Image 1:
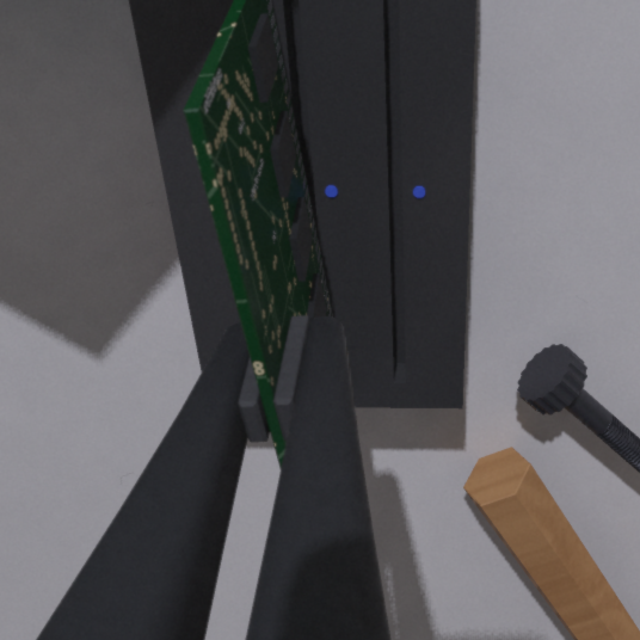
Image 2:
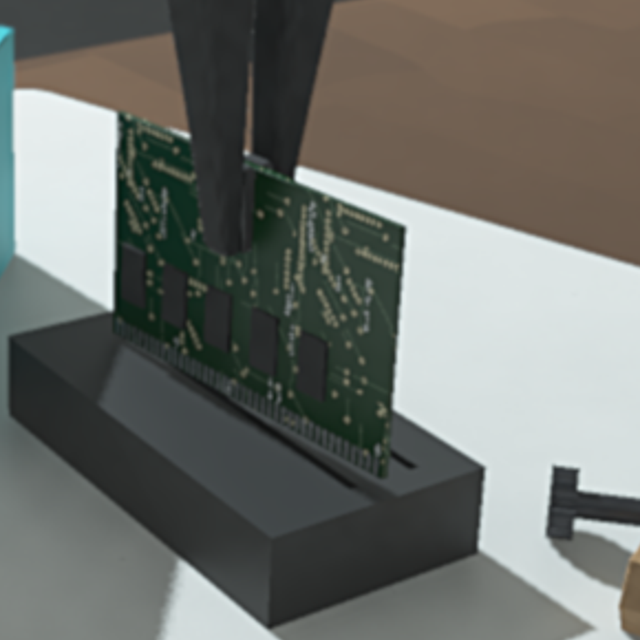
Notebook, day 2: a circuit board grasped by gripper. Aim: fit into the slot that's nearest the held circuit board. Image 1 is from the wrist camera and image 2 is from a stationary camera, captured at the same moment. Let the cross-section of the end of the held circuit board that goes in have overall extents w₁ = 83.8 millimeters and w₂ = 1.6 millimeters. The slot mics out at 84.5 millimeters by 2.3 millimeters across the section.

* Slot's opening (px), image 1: (307, 190)
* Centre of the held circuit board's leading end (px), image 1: (309, 218)
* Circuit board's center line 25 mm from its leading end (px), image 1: (293, 305)
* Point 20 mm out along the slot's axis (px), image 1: (292, 257)
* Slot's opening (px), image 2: (226, 399)
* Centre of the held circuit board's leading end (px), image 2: (239, 399)
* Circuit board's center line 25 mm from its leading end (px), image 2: (244, 284)
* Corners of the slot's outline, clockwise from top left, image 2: (117, 328), (126, 326), (354, 483), (344, 486)
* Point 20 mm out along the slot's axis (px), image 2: (229, 310)
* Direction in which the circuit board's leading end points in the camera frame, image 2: [-0.04, 0.94, 0.35]
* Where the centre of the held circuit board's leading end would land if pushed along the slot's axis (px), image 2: (238, 407)
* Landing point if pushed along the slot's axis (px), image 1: (310, 212)
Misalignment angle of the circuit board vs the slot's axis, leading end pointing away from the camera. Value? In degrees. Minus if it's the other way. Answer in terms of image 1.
1
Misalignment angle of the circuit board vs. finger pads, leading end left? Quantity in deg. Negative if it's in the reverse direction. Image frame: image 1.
2
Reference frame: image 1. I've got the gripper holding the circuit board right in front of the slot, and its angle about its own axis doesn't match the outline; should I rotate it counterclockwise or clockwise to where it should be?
Rotate it 5° clockwise.
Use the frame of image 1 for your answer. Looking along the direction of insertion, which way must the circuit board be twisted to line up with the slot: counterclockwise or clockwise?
clockwise
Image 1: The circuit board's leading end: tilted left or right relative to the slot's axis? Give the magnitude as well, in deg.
1° left
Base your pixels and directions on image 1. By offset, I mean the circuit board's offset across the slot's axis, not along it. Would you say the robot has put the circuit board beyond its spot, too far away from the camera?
Yes
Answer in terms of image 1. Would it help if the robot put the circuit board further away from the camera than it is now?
No
